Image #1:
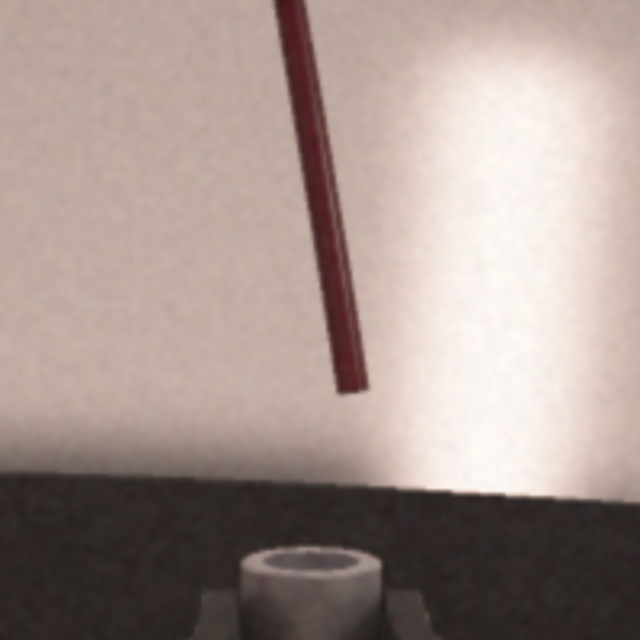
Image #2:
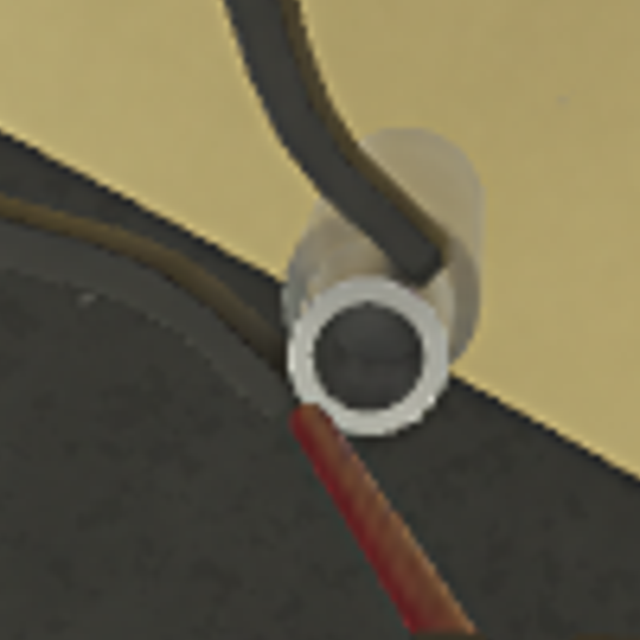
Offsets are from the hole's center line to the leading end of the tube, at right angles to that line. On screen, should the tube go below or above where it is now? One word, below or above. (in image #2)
above
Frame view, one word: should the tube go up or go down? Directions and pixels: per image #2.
up
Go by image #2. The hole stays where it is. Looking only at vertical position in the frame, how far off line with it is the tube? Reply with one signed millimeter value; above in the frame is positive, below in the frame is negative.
-2.4 mm
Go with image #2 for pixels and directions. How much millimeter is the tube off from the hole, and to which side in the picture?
5.5 mm to the left
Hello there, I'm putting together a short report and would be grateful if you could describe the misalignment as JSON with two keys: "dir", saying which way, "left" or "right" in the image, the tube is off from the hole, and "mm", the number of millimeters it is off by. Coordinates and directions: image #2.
{"dir": "left", "mm": 5.5}
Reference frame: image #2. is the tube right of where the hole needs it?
no
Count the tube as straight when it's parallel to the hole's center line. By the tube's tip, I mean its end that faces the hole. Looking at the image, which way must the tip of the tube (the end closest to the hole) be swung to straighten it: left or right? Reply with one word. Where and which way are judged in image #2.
right
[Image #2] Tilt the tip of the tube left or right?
Right
